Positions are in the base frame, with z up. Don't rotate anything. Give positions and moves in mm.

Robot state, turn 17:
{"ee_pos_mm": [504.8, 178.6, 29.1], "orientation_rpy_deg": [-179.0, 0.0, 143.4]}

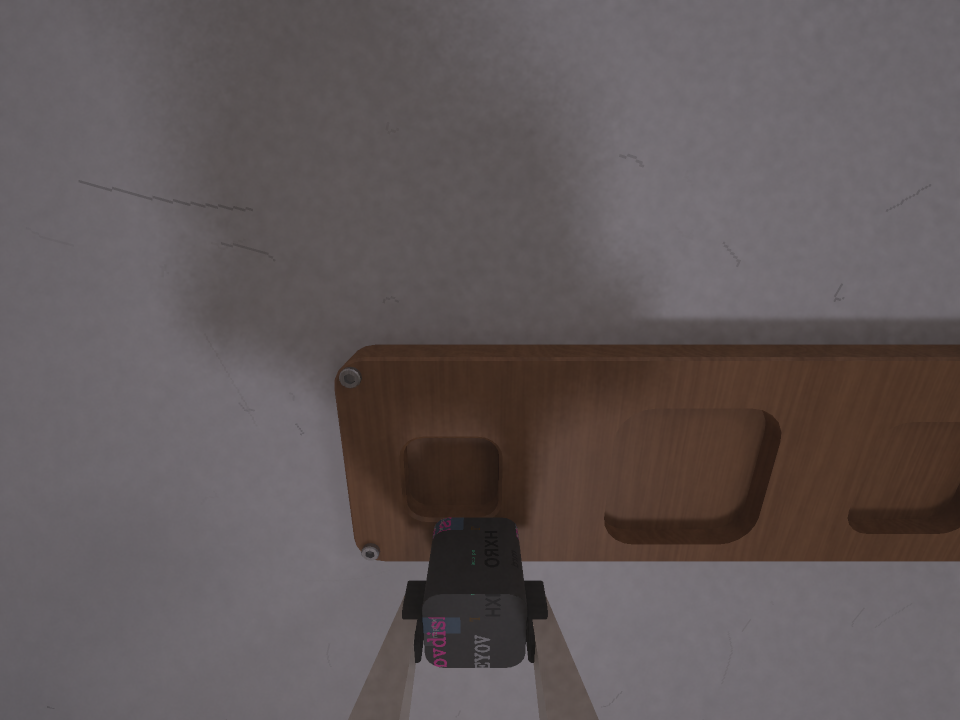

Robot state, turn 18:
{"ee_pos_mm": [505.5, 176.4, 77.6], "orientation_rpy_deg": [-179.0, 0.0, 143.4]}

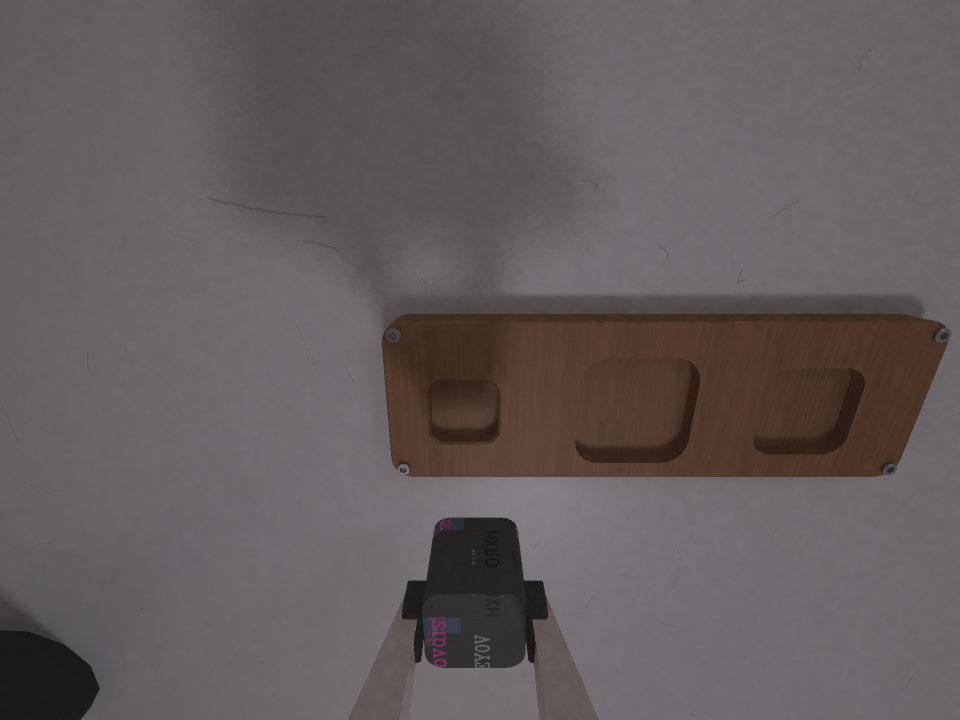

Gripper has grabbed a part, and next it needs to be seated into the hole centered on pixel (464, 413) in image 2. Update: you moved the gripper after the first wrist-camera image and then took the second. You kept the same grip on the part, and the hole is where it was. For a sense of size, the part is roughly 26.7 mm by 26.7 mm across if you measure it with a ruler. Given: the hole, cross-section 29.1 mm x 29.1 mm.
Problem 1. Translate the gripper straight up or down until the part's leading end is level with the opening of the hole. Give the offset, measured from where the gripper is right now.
[0.0, 0.0, -50.5]
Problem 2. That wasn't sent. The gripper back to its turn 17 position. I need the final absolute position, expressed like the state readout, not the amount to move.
[504.8, 178.6, 29.1]
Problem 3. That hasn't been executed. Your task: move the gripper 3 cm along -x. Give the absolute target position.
[475.5, 176.4, 77.6]
